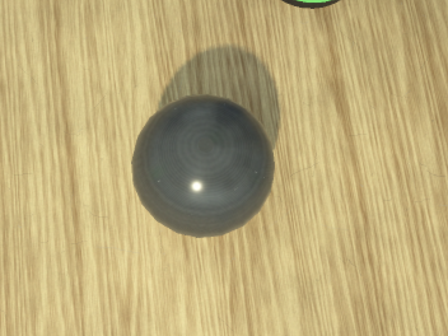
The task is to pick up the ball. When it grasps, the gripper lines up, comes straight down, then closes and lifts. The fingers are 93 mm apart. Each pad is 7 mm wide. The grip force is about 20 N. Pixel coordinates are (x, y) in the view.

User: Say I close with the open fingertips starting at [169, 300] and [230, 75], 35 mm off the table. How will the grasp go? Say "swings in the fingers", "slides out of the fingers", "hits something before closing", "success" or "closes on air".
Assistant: success
